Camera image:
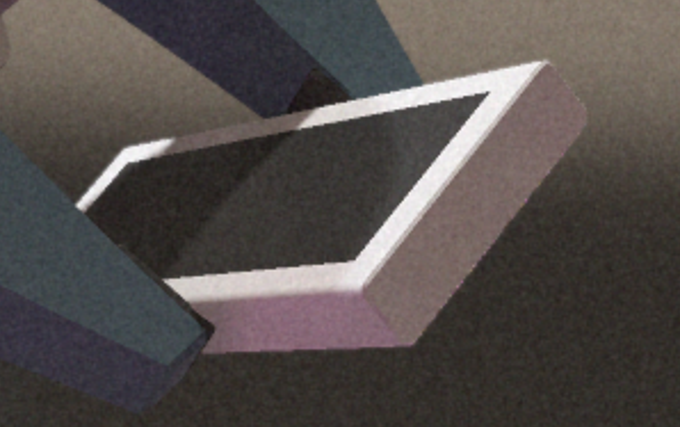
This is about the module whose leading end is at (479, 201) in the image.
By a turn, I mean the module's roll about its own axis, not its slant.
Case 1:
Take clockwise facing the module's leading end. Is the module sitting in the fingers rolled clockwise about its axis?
no

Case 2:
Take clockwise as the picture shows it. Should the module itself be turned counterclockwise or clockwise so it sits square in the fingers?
clockwise

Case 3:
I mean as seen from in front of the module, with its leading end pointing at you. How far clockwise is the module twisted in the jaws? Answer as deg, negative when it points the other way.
-9
